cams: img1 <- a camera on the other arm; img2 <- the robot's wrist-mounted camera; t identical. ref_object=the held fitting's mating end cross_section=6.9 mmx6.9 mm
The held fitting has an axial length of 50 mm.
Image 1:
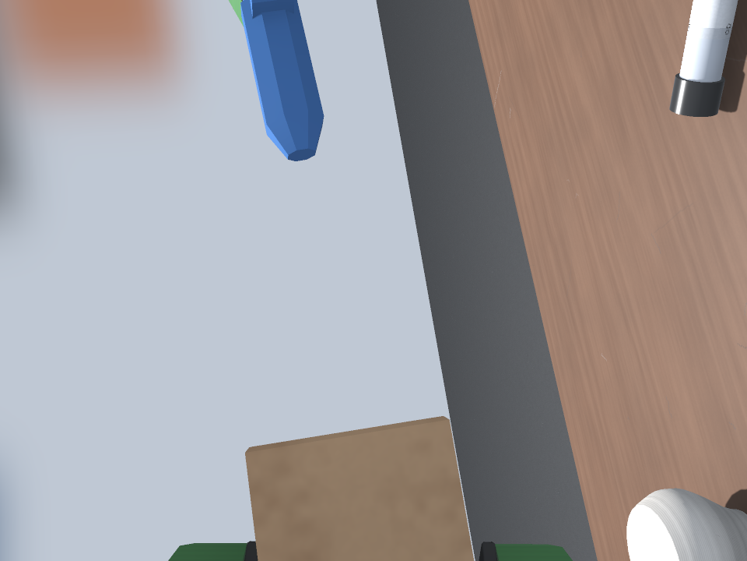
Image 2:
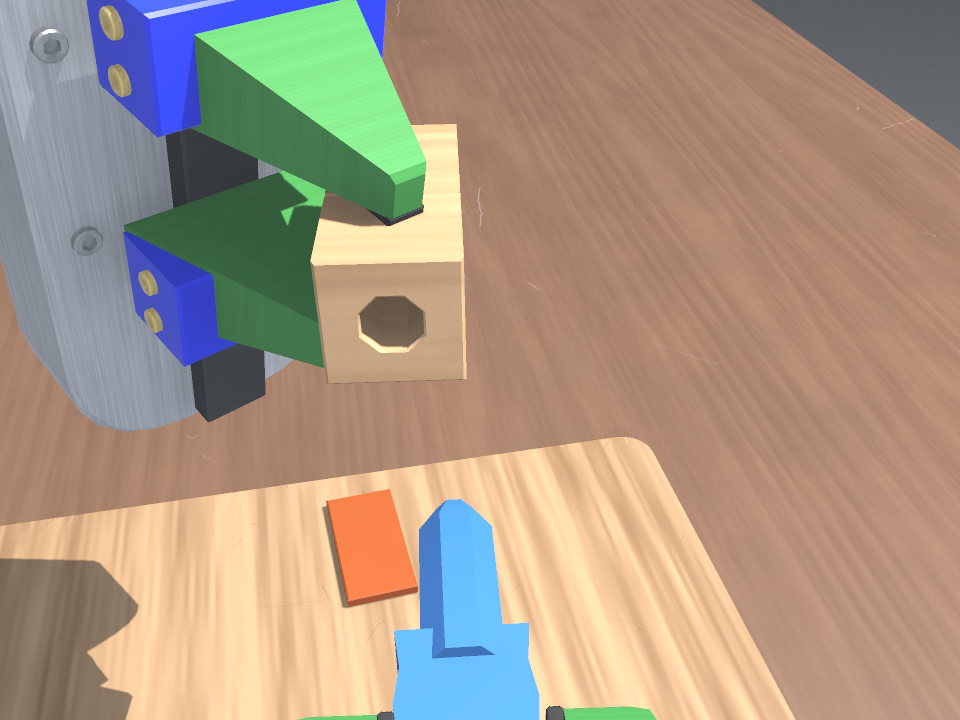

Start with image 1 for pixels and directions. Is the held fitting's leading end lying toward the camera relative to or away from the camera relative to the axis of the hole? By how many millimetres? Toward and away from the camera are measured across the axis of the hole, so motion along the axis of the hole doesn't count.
away, 7.3 mm
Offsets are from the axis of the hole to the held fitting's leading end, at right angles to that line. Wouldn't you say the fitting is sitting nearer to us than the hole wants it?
No
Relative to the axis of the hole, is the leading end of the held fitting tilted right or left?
right
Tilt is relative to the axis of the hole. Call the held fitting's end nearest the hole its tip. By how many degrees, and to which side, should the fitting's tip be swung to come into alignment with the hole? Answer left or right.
4 degrees, left
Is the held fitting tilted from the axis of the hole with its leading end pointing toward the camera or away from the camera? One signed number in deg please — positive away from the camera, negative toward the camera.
-1
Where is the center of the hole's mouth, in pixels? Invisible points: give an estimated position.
(339, 432)
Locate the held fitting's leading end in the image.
(301, 155)
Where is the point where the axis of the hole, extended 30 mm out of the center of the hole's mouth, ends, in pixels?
(298, 155)
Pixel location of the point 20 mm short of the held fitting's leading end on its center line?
(268, 7)
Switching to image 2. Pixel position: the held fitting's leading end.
(454, 512)
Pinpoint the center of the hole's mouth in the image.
(392, 324)
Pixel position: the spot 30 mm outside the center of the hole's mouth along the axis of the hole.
(381, 487)
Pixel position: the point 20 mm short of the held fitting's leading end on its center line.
(464, 674)
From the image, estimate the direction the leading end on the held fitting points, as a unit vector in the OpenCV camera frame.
[-0.06, -0.52, 0.85]
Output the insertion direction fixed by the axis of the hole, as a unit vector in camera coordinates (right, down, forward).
[-0.04, -0.58, 0.82]
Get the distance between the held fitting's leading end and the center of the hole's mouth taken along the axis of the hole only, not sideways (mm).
32.8 mm
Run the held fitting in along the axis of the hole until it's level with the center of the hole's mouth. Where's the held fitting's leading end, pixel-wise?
(449, 330)
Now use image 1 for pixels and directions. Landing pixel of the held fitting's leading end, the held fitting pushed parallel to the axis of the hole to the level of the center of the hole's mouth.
(342, 432)
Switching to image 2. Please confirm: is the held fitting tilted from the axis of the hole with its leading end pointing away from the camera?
yes
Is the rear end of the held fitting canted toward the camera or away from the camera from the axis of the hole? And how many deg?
toward, 4 deg
